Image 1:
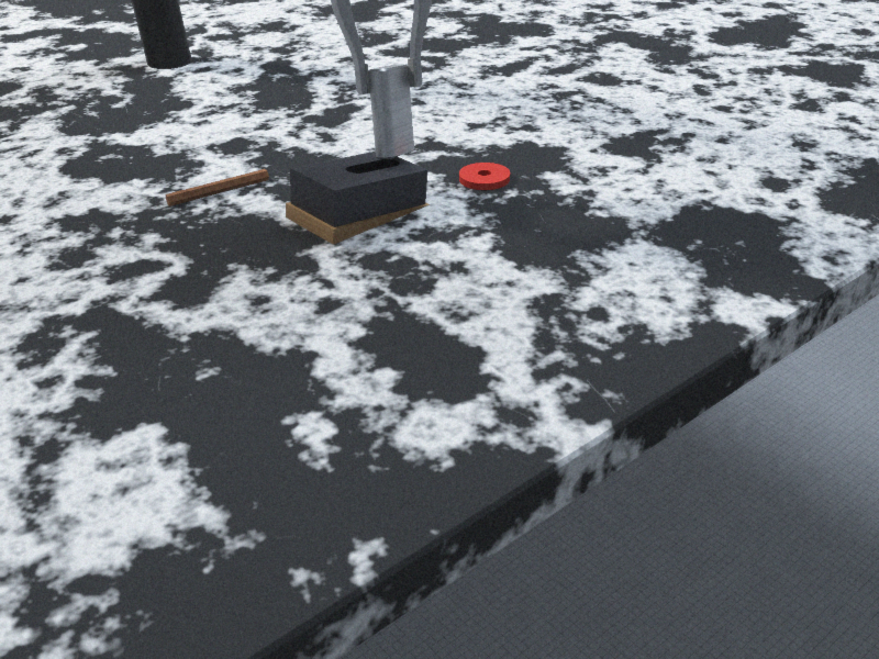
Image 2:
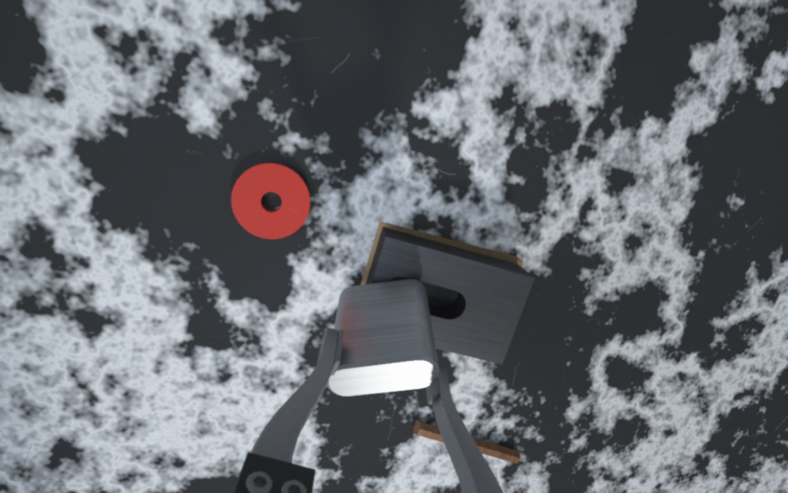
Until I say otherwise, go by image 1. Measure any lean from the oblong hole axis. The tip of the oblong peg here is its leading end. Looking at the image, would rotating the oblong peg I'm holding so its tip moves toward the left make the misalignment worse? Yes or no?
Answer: No

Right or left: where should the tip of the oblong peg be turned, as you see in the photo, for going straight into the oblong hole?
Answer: left

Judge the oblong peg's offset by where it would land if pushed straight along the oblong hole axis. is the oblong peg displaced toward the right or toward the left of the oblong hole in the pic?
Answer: toward the right

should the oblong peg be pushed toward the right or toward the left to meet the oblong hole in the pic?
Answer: toward the left

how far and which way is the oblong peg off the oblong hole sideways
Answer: 14 mm right

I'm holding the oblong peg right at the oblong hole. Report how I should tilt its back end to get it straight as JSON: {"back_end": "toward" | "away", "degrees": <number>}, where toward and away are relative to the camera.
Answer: {"back_end": "toward", "degrees": 9}

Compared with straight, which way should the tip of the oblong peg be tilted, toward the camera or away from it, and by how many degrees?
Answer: Away from the camera, 9°

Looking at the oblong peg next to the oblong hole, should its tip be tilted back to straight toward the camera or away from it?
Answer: Its tip should be tilted back away from the camera.

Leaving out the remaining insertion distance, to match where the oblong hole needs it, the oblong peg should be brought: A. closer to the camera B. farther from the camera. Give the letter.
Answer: A

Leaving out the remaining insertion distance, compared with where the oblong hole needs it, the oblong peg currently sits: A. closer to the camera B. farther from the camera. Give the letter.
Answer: B
